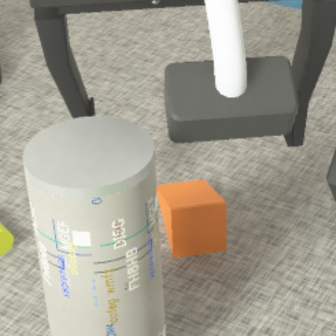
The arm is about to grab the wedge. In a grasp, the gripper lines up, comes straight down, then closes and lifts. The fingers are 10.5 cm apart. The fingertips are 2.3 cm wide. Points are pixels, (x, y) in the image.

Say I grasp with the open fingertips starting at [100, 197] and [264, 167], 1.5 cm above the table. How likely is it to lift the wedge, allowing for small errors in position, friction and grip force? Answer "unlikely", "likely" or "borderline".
borderline
